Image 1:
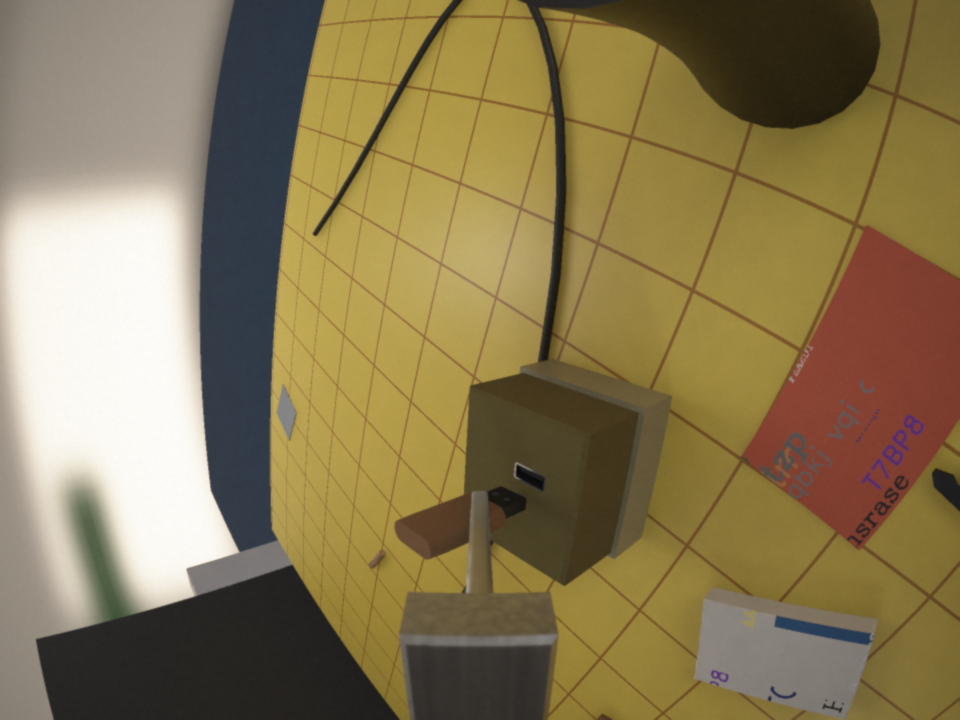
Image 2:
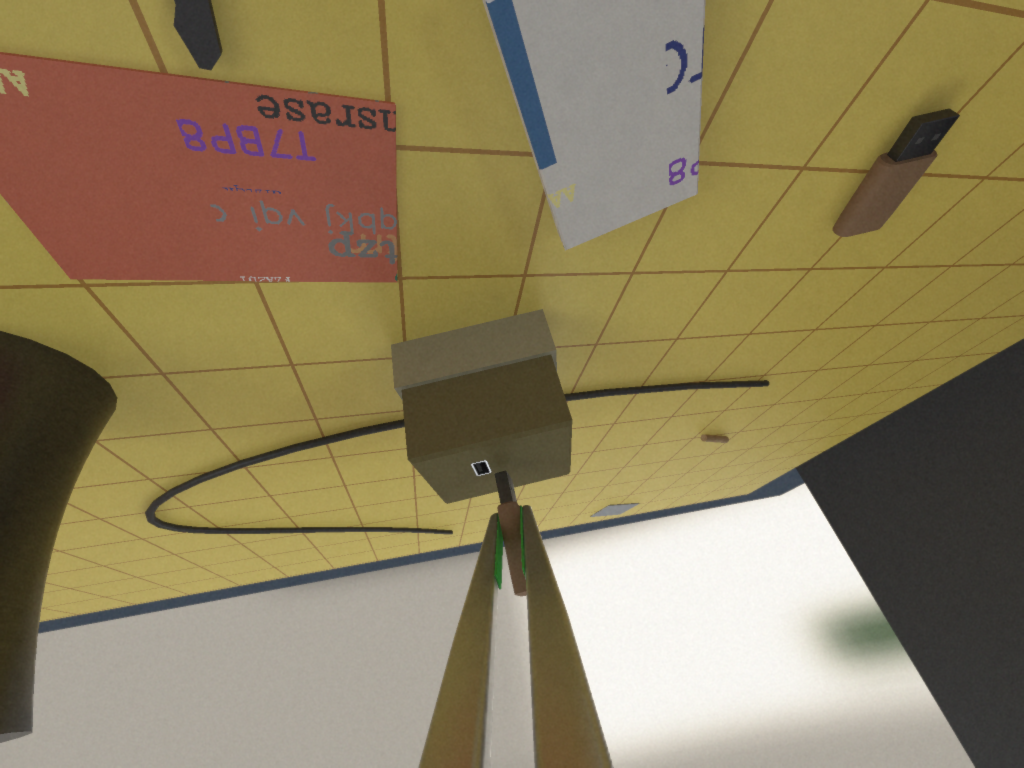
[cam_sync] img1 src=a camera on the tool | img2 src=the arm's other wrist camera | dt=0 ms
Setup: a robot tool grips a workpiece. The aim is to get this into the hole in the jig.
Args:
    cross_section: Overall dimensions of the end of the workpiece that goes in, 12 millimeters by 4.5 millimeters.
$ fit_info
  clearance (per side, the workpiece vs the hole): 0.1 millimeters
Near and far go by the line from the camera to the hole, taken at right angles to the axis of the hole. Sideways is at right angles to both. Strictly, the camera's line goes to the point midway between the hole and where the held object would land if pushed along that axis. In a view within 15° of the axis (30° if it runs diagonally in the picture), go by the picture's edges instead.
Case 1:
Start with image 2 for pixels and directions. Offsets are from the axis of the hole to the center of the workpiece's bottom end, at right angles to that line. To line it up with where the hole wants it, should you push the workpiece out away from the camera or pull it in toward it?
Pull in

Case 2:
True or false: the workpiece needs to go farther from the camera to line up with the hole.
False

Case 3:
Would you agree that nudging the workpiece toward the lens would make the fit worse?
No

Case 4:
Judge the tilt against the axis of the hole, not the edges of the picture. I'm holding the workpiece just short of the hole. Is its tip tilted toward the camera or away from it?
Toward the camera.

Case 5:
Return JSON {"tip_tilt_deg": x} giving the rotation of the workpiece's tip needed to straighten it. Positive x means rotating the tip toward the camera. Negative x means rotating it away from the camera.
{"tip_tilt_deg": -1.6}

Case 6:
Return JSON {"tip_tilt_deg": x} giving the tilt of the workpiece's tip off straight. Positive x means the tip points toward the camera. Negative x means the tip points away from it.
{"tip_tilt_deg": 1.6}

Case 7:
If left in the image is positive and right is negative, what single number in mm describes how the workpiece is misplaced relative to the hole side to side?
-7.4 mm

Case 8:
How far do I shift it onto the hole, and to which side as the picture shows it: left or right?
7.4 mm to the left

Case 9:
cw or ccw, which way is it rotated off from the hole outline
ccw
